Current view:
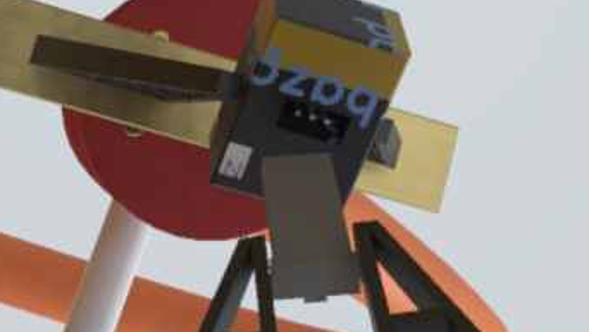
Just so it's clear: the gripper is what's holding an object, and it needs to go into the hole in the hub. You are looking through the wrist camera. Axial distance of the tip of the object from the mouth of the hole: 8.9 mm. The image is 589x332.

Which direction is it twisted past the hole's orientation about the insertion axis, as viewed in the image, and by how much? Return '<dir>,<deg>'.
counterclockwise,21
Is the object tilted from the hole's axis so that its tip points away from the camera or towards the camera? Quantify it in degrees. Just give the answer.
Towards, 1 deg
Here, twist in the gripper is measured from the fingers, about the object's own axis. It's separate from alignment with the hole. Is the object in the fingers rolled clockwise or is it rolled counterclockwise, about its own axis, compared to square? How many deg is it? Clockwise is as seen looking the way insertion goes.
Clockwise, 4 deg
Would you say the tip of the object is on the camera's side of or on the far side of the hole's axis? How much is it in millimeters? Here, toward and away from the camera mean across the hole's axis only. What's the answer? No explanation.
Far side, 2.3 mm
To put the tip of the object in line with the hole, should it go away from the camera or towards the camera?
Towards
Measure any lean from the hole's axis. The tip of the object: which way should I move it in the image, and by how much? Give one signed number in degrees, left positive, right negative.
-2°
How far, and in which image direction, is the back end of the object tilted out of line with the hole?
2° to the right
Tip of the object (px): (295, 167)
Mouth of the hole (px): (313, 122)
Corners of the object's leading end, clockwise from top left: (261, 156), (329, 151), (329, 179), (262, 184)
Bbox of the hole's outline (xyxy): [274, 98, 351, 146]
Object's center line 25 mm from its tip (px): (314, 271)
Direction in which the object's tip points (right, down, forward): [-0.08, -0.35, 0.93]
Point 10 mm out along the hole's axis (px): (317, 156)
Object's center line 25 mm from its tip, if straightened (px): (306, 269)
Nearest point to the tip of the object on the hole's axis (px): (317, 152)
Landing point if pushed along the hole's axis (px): (292, 137)
